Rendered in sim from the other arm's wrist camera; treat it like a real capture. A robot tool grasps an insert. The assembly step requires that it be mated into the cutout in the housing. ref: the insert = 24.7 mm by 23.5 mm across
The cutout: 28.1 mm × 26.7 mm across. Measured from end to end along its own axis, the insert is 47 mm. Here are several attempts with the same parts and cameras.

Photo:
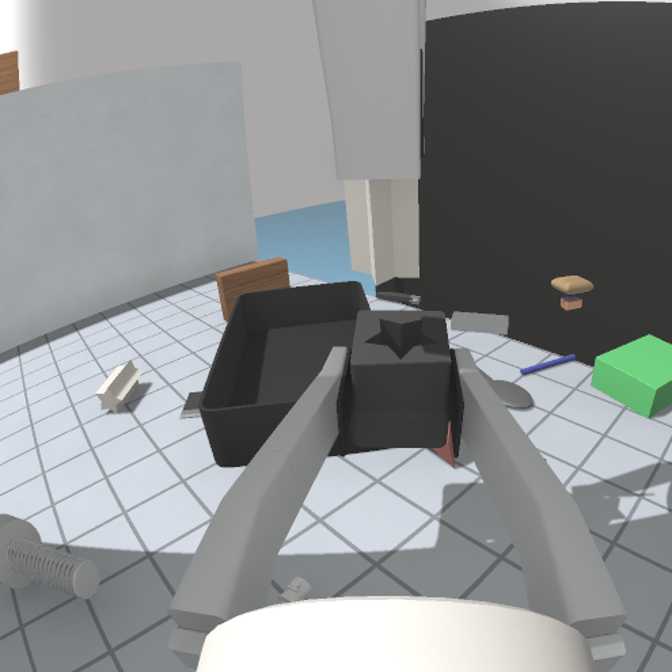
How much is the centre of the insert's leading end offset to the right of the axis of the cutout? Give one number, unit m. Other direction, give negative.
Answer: -0.005
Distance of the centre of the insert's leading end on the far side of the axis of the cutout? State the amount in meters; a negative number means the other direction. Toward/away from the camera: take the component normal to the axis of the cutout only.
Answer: 0.004

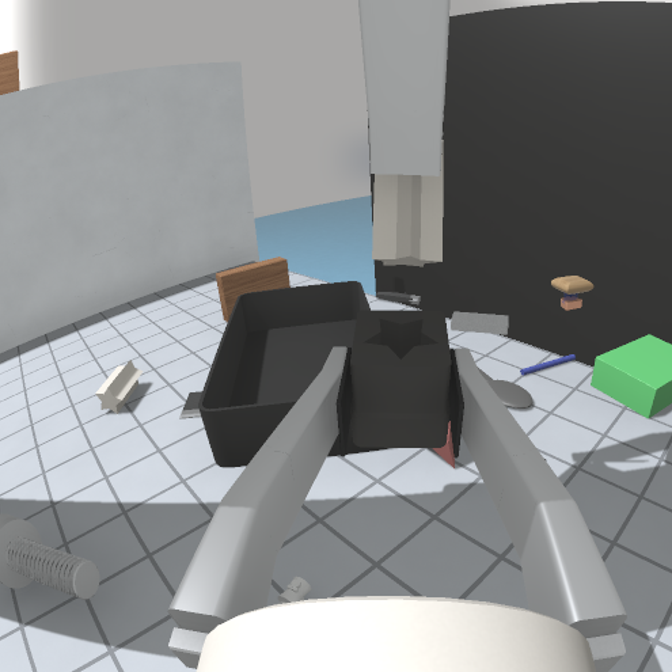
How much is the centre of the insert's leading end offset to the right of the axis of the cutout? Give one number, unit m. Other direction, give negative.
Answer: 0.002
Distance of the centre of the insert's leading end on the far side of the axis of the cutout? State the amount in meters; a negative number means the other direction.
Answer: 0.007

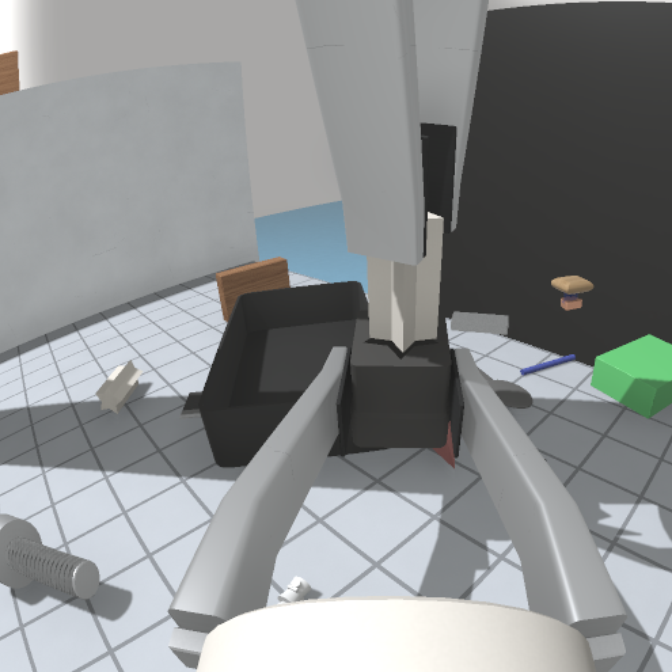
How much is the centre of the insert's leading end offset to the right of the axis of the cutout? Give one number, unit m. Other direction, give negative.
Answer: 0.001
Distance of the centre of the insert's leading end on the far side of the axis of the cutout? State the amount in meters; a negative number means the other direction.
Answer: 0.000

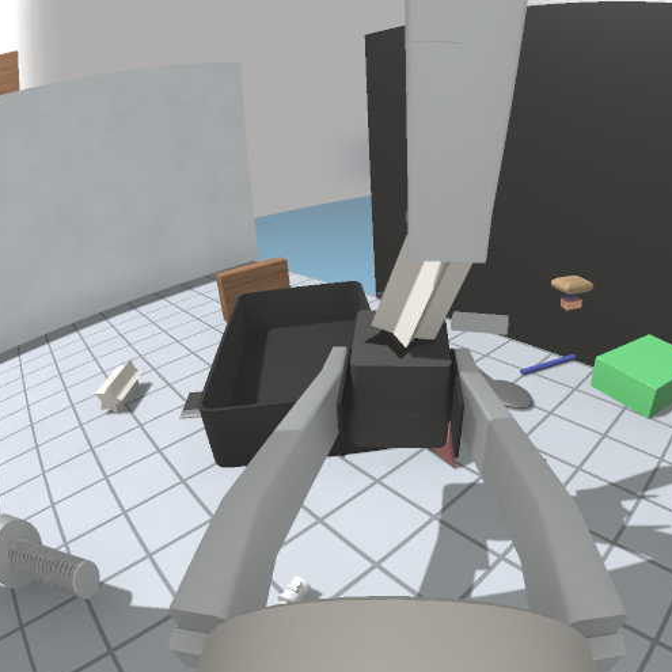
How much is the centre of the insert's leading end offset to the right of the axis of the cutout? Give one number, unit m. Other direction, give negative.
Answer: 0.000

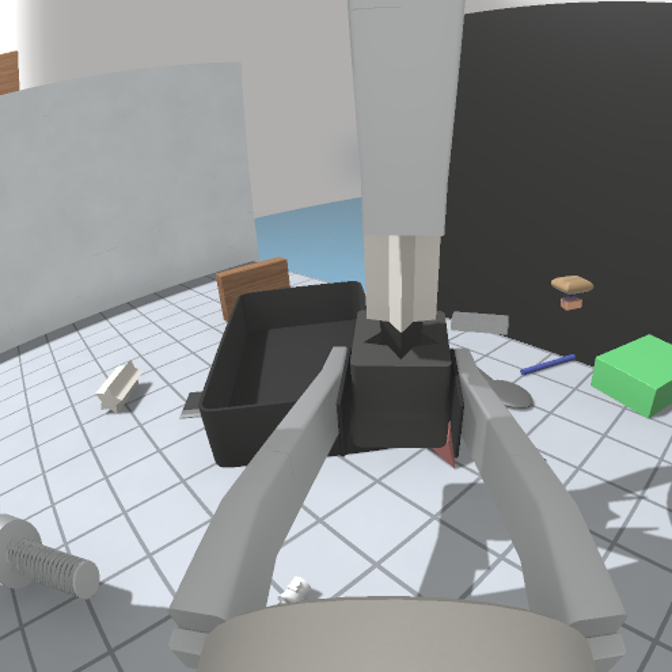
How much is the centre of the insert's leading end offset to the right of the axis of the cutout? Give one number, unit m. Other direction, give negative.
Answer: 0.000
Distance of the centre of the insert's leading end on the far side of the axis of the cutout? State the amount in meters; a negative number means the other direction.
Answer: 0.000

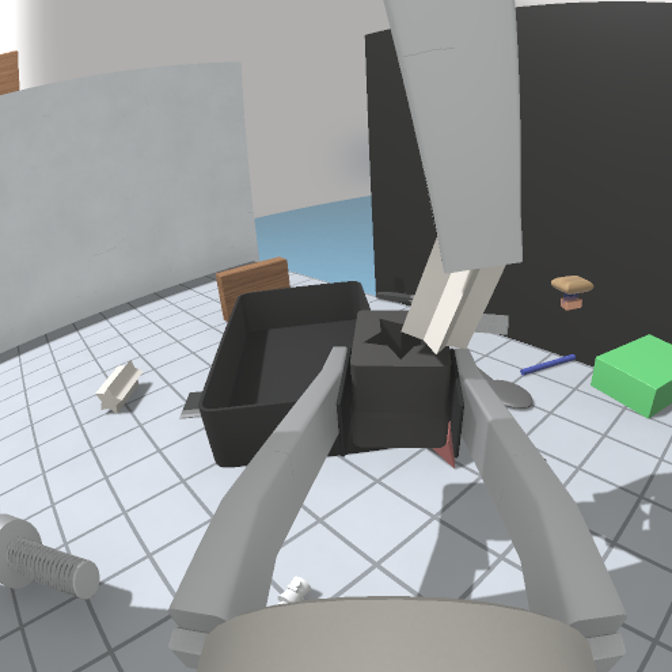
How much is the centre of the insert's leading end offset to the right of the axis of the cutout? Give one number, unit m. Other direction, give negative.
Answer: 0.012
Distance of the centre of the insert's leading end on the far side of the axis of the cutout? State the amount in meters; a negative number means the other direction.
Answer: -0.005

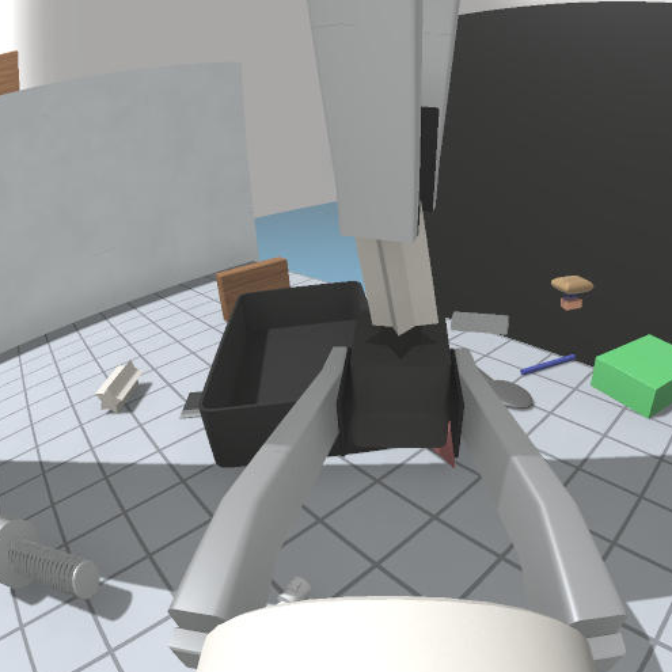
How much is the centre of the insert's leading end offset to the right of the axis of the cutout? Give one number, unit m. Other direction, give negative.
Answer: 0.002
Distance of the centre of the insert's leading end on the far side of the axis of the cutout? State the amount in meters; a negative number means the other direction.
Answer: 0.000

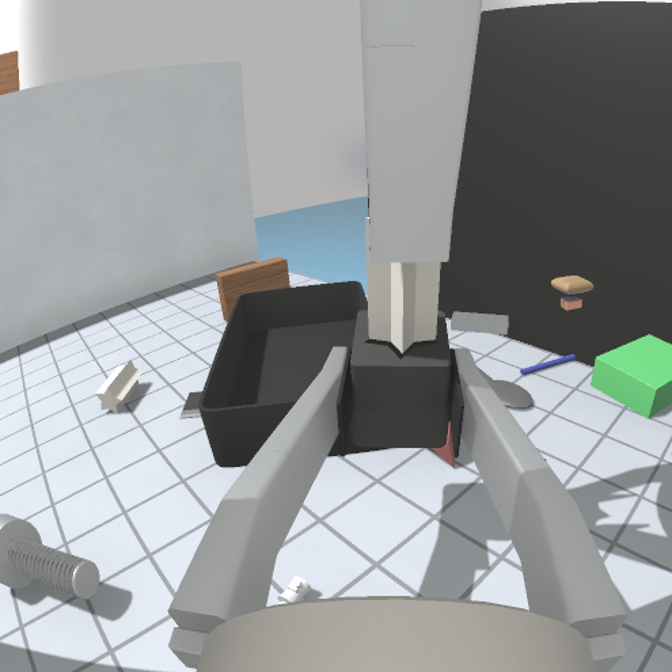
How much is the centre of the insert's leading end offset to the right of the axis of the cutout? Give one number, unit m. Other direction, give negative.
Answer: 0.001
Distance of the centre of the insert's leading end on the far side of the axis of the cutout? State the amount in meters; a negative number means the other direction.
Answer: 0.001
